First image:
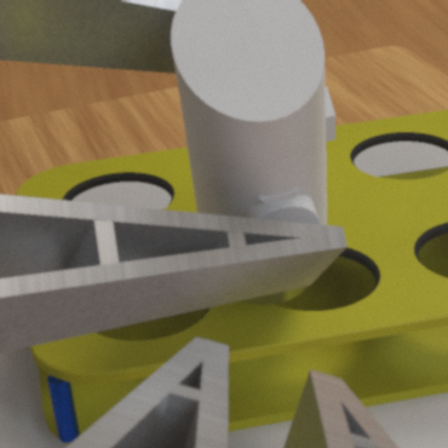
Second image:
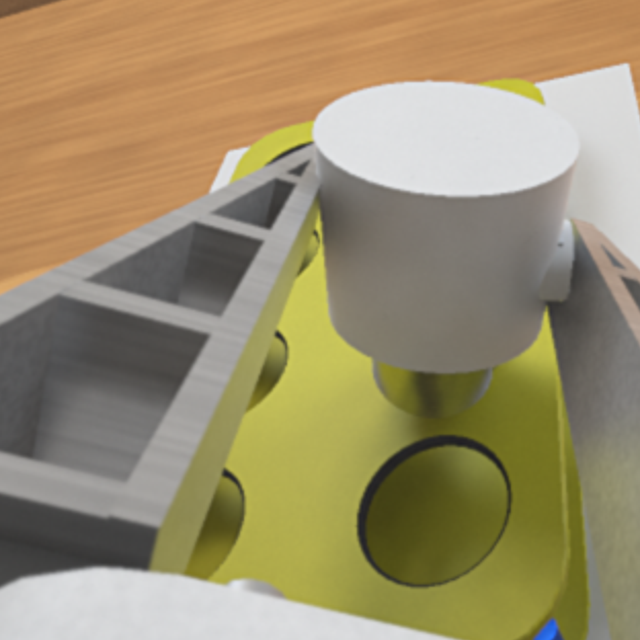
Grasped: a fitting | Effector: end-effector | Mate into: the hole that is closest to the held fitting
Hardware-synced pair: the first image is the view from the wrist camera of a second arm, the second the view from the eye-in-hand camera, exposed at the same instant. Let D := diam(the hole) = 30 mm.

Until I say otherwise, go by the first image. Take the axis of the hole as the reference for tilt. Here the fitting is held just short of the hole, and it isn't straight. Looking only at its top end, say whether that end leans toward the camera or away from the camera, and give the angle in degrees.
Toward the camera, 20°

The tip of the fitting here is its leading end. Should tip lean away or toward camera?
toward

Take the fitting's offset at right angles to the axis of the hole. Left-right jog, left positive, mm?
-12 mm

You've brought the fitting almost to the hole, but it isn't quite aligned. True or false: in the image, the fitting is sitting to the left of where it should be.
True

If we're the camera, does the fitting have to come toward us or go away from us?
away from us

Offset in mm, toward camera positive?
2 mm
